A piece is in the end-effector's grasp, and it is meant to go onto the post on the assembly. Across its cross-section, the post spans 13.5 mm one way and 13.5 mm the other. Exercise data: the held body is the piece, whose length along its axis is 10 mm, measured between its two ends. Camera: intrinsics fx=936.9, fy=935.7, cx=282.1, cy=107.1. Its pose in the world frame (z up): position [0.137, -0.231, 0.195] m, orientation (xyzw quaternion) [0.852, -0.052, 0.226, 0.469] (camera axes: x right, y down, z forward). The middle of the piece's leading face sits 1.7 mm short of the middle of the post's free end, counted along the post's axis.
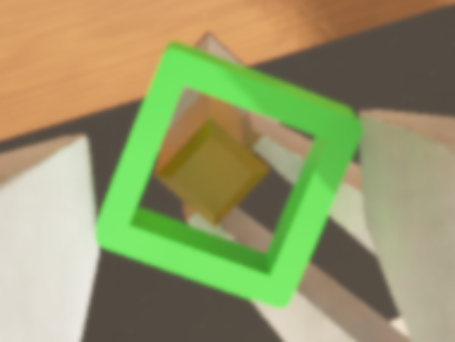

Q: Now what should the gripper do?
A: Twist the piece 21° clockwise, as seen from its back end. Then guide it straight on.
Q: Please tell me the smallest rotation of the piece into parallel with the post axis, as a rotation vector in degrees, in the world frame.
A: [0, 0, 0]
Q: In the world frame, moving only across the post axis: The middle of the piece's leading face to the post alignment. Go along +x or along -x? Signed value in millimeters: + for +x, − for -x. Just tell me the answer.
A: -2.6
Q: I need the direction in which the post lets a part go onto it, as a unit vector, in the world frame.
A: [0.32, -0.71, -0.63]
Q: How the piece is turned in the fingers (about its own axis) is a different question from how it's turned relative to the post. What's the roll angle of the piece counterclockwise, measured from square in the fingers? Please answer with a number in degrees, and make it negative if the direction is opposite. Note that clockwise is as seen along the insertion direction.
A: -26
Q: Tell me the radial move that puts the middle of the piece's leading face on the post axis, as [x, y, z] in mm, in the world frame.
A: [-2.6, -1.7, 0.6]
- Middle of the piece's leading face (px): (226, 165)
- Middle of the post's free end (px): (212, 176)
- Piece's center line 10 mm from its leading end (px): (228, 182)
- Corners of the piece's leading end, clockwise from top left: (169, 37), (355, 110), (280, 286), (97, 220)
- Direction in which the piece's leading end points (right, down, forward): [-0.08, -0.19, 0.98]
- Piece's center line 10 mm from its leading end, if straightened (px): (228, 182)
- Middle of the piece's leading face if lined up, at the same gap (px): (212, 178)
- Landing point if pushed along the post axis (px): (226, 162)
